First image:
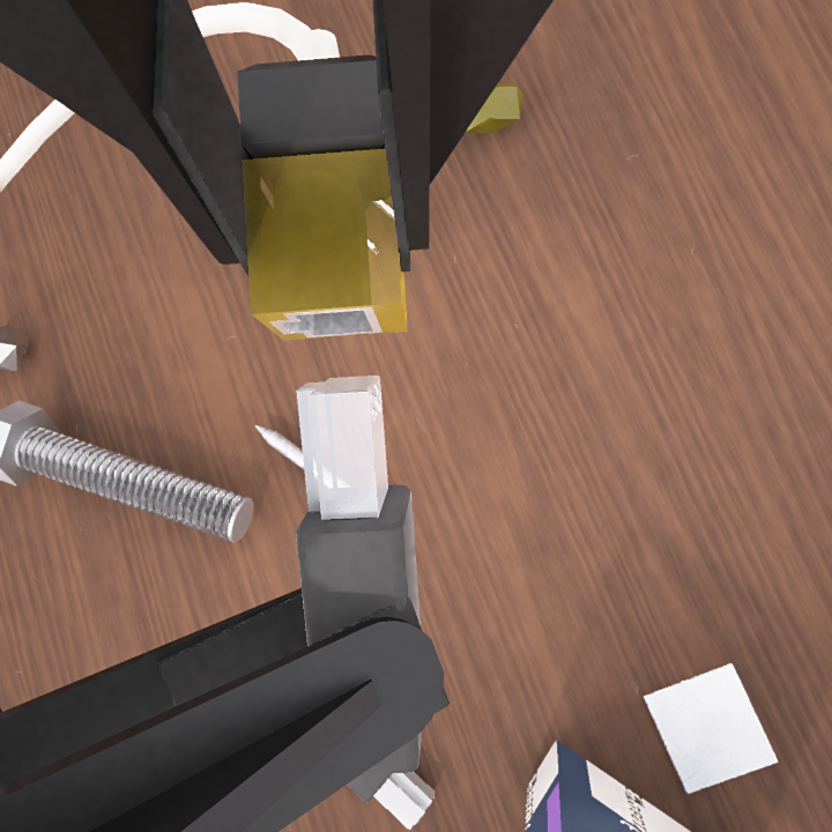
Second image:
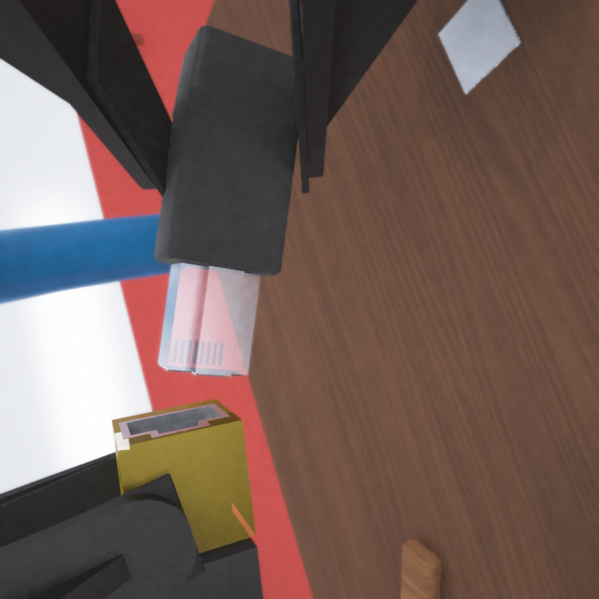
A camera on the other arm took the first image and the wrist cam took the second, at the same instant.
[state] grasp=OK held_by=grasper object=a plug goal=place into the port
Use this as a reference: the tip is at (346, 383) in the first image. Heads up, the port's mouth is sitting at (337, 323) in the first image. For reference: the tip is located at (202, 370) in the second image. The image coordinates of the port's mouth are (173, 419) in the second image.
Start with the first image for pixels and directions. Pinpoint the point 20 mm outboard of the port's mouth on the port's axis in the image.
(348, 502)

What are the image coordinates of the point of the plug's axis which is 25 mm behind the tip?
(363, 581)

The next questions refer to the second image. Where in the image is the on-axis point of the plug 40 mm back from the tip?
(238, 101)

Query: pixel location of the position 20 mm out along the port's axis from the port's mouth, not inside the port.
(155, 279)

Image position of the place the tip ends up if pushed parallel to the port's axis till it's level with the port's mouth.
(207, 412)

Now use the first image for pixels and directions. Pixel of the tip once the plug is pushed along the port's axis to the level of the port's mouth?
(343, 331)

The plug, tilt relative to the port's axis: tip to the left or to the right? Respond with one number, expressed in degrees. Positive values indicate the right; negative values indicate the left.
-1

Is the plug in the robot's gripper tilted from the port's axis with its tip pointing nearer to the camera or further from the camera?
Nearer

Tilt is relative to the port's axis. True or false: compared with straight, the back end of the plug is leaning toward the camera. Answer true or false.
false

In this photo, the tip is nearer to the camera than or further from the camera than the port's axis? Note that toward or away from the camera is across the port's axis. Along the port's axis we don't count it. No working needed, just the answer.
Further

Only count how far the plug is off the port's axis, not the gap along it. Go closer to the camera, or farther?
Closer.

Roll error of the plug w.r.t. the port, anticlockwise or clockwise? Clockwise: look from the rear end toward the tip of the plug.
Anticlockwise

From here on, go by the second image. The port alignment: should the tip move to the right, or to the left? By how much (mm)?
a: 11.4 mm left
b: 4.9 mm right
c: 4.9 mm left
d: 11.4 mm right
c

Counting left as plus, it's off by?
-4.9 mm
